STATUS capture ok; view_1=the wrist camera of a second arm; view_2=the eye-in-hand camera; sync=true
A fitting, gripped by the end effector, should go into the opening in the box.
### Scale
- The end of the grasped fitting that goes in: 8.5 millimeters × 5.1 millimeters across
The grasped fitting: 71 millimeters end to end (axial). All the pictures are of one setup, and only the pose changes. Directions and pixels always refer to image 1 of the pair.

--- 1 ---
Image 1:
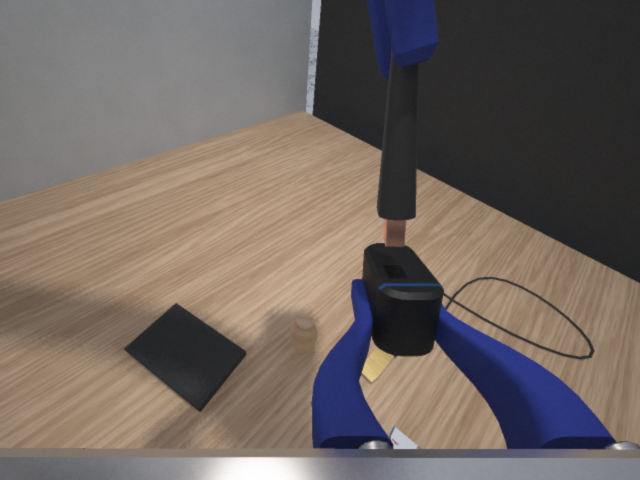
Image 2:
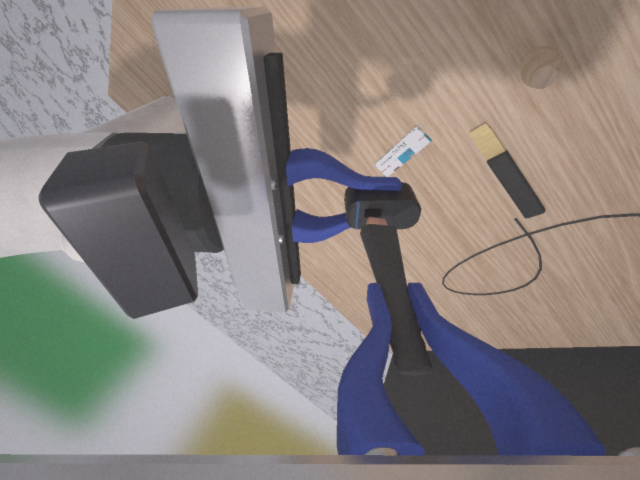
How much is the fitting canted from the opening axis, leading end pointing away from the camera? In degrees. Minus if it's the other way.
1
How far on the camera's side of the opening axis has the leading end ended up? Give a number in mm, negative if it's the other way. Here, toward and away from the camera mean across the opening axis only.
0.8
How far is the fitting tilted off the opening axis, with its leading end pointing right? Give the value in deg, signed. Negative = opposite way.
2
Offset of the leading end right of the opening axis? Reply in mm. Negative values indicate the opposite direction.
-1.4
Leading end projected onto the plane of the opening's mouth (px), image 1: (389,271)
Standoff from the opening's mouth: 9.6 mm

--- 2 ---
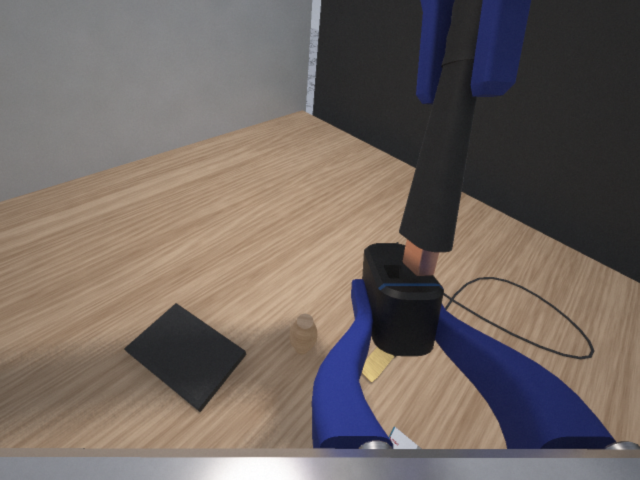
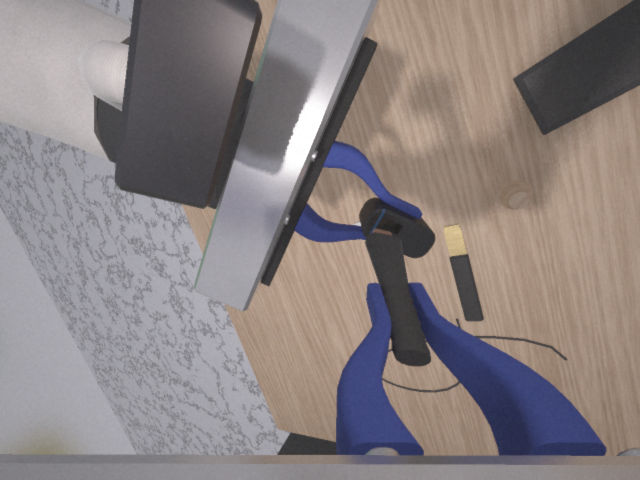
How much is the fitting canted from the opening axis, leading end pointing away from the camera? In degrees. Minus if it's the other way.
0
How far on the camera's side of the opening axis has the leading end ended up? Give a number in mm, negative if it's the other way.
2.5
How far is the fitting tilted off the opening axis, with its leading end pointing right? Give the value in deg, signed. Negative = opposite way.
-3
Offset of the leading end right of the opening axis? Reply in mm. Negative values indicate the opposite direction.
5.9
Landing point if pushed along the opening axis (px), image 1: (416,278)
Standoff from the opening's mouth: 3.1 mm

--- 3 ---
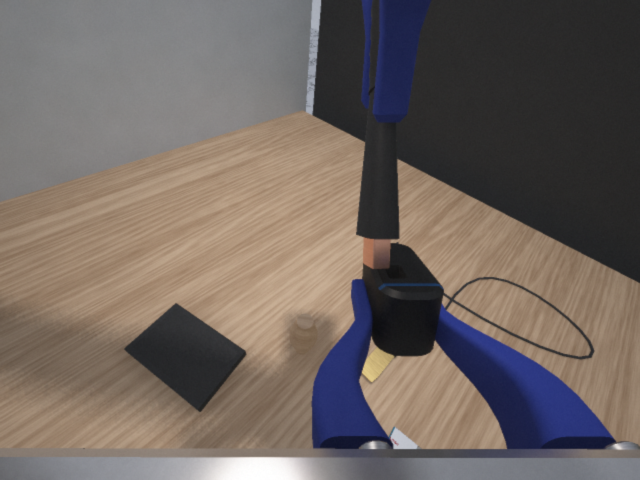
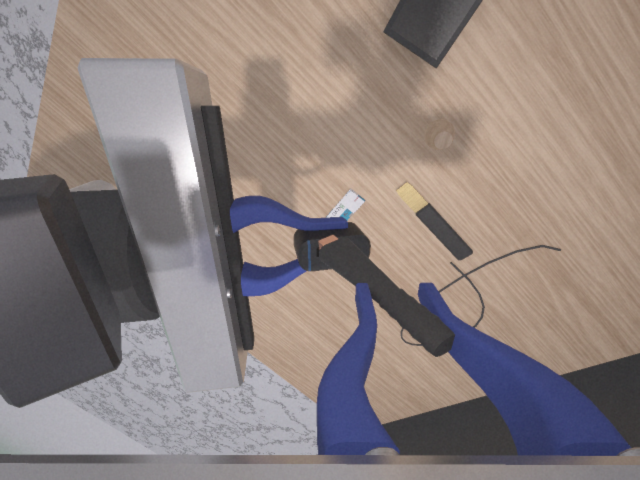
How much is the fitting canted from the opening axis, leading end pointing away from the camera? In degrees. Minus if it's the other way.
-14
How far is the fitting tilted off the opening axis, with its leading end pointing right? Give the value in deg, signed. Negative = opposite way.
3
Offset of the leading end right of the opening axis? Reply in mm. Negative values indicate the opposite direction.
-5.6
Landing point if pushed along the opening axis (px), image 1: (375,270)
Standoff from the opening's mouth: 1.7 mm

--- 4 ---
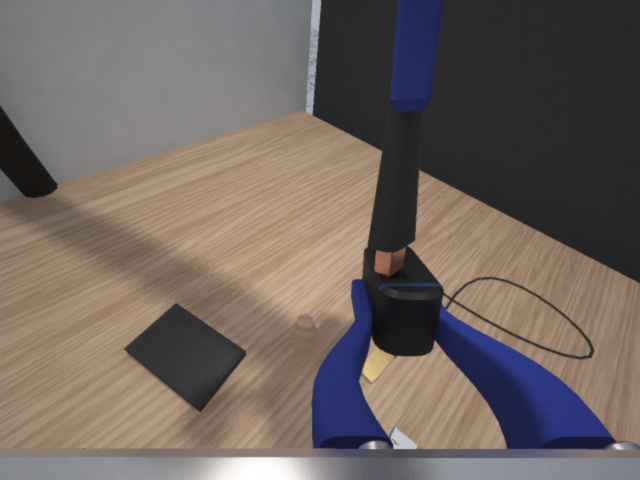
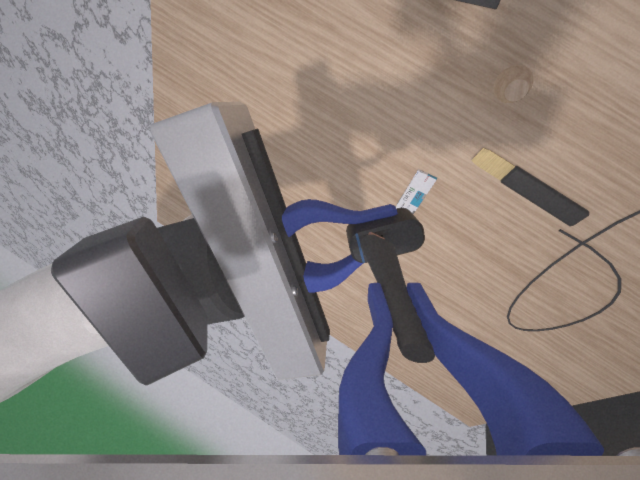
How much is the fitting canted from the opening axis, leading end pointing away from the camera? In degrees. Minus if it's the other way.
1
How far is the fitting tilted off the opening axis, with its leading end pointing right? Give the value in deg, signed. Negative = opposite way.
0
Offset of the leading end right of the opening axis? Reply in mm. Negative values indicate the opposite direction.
-1.8
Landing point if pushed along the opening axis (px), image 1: (388,271)
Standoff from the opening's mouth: 0.7 mm

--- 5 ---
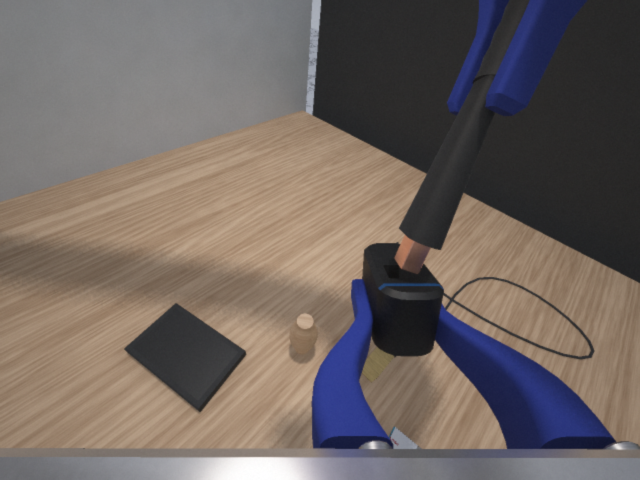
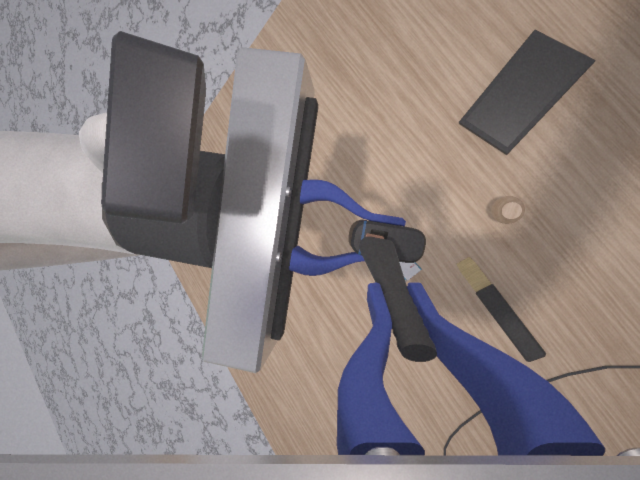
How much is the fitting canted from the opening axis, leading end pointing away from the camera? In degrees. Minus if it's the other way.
-10
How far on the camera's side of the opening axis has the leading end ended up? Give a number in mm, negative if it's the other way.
2.1
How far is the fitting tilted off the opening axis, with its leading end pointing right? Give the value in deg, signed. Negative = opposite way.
-16
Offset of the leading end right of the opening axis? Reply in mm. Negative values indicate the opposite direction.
2.7
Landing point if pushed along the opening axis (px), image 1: (404,276)
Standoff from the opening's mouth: 3.1 mm
